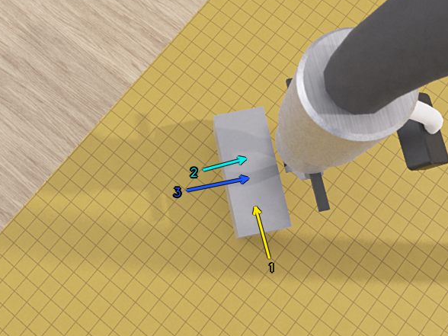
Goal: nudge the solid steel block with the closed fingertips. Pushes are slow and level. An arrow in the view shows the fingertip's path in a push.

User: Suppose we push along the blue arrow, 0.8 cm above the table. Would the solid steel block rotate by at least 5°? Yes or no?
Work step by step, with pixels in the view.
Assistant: The push goes from (187, 190) to (247, 178).
In the view, it goes mostly right.
The center of mass is at (249, 175).
The push's line passes through the center of mass.
Pushing right, through the center of mass, slides it with almost no turn.
Answer: No
